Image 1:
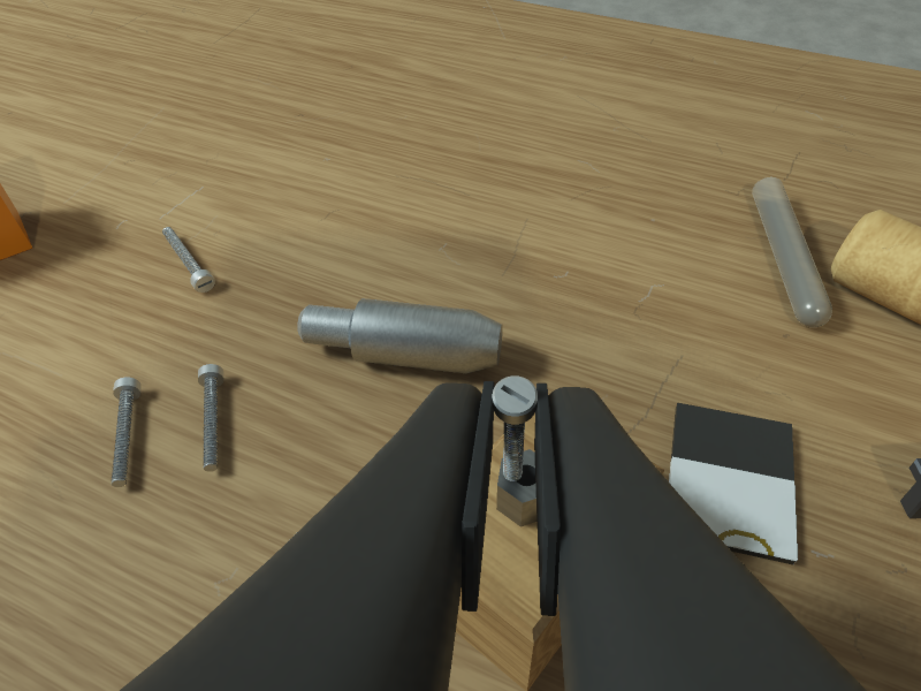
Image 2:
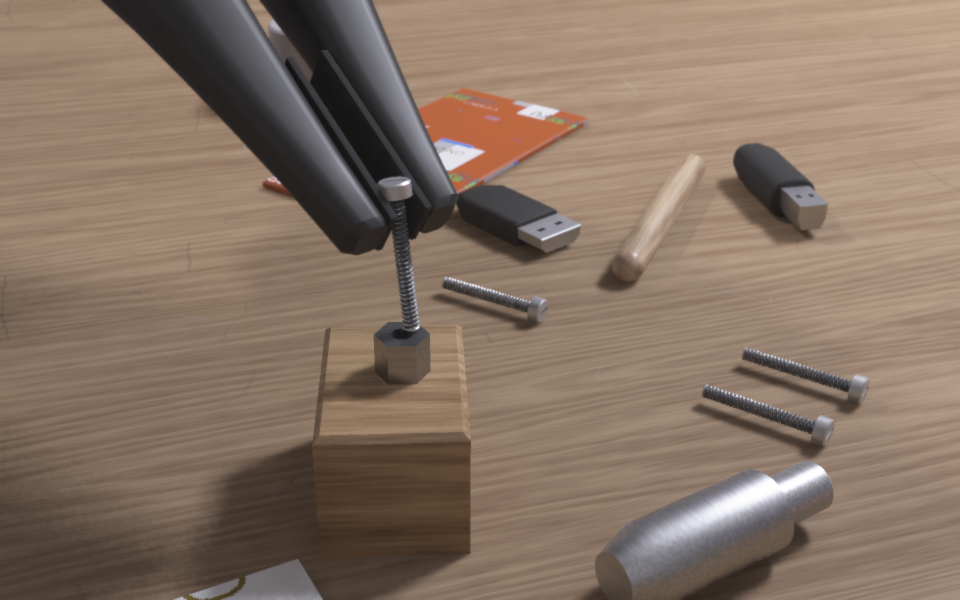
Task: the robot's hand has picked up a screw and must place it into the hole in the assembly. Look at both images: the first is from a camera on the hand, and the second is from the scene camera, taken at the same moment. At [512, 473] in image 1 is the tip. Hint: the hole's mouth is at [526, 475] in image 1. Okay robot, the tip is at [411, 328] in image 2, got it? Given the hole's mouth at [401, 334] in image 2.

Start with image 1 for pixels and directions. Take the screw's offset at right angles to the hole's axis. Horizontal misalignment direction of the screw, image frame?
left
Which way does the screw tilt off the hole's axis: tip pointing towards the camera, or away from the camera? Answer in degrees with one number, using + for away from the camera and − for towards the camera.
10
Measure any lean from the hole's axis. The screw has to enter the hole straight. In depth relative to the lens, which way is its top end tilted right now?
Toward the lens
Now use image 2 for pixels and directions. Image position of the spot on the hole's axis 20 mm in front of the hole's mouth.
[398, 230]
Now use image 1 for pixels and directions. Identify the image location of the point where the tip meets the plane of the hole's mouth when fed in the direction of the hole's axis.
[512, 474]
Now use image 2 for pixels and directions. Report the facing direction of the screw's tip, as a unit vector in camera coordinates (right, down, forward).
[0.09, 0.93, 0.35]
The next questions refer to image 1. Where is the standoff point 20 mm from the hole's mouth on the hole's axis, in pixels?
[532, 398]
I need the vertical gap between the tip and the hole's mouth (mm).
0 mm
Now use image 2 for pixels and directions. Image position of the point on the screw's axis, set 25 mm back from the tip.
[394, 190]
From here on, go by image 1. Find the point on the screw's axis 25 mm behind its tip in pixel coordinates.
[514, 400]
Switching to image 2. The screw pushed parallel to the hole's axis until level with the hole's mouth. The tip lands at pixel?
[411, 330]
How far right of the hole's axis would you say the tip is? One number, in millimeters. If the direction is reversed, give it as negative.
2
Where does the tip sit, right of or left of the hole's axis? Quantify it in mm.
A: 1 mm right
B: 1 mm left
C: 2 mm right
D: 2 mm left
C
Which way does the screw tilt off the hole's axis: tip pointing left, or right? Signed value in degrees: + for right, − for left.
5
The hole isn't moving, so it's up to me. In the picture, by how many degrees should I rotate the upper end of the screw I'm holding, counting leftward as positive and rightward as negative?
-5°
